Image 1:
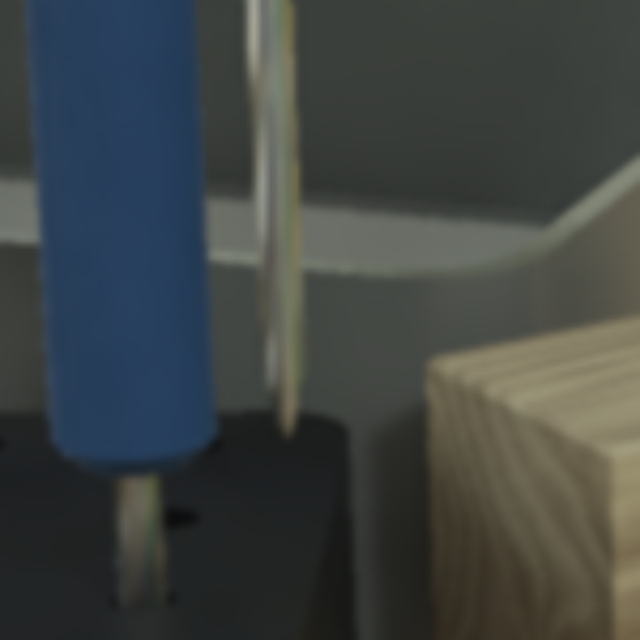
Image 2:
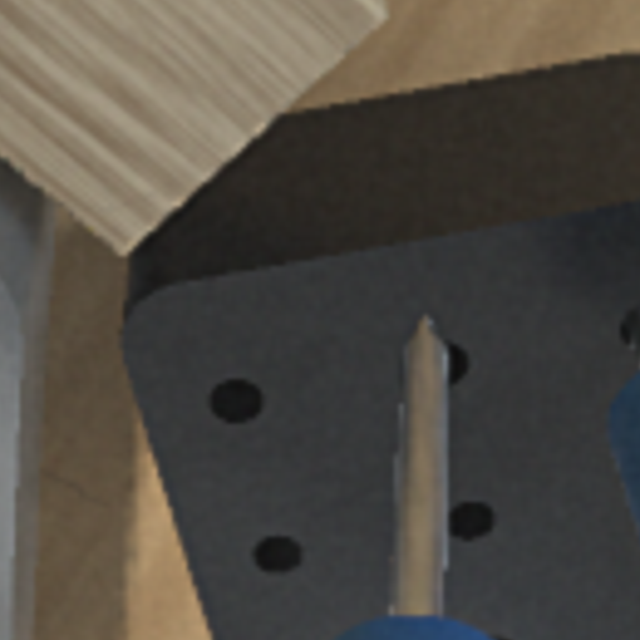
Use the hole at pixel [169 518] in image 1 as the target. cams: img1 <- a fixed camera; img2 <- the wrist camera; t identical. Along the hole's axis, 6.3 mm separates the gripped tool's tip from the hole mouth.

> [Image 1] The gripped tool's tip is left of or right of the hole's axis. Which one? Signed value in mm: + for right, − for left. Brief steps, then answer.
Tip at (286, 435), hole at (169, 518)
Gap along the axis ≈ 6.3 mm
Pushed straight in, it lands at (290, 514)
Its miss has a component of 120.7 px right
Scale that way ≈ 13.33 px/mm
Offset = 120.7 / 13.33 = 9.1 mm
=> 9.1

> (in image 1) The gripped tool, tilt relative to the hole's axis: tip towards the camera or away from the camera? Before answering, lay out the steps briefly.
Tip at (286, 435)
30 mm back along its center line: (270, 36)
If it were straight, that would be at (270, 46)
The difference has a component of 12.7 px away from the camera
At about 3.38 px/mm, that's 12.7 / 3.38 = 3.8 mm
Its back end leans asin(3.8 / 30) = 7° that way, so its tip points towards the camera
=> Towards

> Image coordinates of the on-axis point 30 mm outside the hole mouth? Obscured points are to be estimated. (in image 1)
(149, 133)

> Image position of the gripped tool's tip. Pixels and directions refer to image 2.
(426, 318)

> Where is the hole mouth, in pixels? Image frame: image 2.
(442, 365)

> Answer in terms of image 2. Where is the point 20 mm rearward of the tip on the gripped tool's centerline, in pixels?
(420, 491)

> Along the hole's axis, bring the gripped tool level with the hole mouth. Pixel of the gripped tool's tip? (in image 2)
(417, 274)
